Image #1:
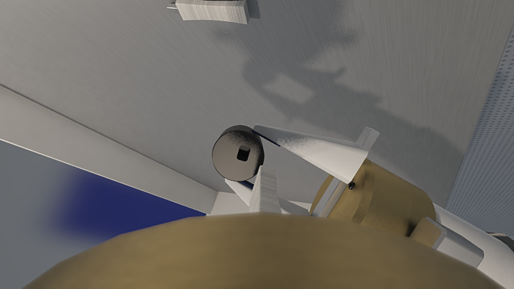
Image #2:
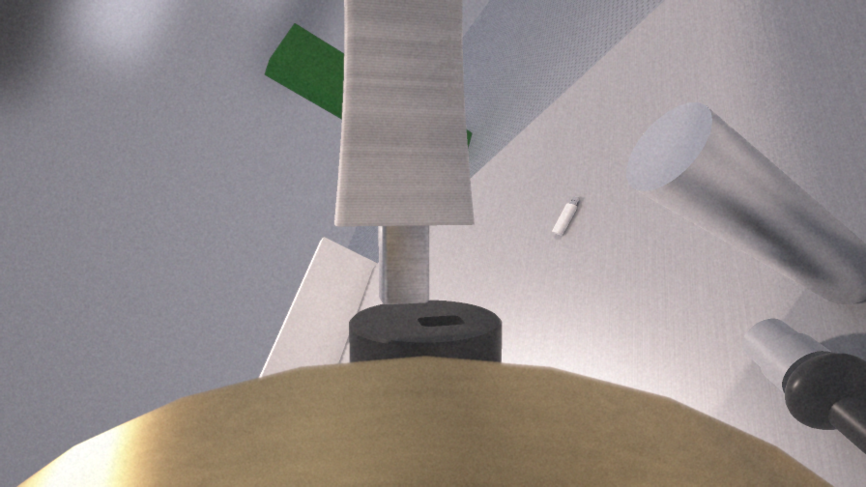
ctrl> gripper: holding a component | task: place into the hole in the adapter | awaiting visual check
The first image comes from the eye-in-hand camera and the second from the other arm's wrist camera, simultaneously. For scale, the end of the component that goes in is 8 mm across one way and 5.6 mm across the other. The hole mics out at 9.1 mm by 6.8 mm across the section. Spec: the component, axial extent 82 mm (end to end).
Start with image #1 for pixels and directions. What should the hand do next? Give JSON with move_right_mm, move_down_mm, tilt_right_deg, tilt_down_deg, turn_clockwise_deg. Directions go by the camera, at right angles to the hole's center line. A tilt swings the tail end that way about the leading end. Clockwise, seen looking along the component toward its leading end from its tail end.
{"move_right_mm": -11.2, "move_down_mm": -13.9, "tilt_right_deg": 2, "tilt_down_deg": 1, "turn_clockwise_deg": 0}
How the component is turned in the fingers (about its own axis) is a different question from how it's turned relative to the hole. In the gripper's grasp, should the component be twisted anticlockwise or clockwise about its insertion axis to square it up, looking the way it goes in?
Anticlockwise
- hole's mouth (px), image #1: (243, 153)
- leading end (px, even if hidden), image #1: (262, 180)
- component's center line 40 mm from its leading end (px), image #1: (262, 204)
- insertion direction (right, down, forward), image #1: [-0.01, -0.17, 0.99]
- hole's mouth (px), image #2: (440, 320)
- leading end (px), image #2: (403, 300)
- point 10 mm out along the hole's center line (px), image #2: (441, 272)
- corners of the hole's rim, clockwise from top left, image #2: (415, 317), (457, 314), (467, 324), (422, 327)
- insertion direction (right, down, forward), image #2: [0.00, 0.99, 0.13]
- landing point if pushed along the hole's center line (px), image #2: (404, 348)
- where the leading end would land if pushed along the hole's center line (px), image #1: (262, 175)
